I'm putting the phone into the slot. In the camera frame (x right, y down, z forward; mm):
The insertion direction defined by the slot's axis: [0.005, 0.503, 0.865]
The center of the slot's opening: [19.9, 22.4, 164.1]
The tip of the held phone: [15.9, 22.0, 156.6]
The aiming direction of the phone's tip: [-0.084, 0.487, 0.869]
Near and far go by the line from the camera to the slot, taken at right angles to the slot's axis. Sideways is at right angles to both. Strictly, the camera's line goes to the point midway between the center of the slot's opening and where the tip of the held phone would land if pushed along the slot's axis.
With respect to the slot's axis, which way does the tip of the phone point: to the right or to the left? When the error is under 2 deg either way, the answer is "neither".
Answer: left
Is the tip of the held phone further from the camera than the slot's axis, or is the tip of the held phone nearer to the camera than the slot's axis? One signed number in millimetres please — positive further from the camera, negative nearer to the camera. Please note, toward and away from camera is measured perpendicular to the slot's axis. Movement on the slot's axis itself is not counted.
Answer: -4.3
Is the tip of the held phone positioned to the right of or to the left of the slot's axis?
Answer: left
